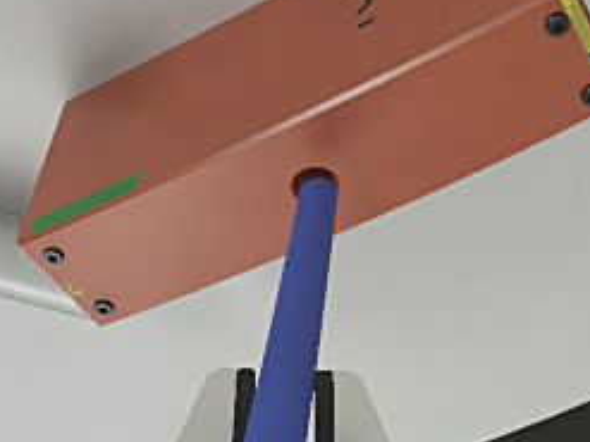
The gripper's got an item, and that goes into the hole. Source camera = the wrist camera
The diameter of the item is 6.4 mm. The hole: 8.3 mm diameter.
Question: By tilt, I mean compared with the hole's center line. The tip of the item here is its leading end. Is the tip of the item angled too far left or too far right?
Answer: Too far right
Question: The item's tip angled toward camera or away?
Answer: away
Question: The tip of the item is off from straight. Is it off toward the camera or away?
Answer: away
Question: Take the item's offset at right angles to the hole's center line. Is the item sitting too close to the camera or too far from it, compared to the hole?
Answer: Too close
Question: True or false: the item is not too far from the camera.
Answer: True
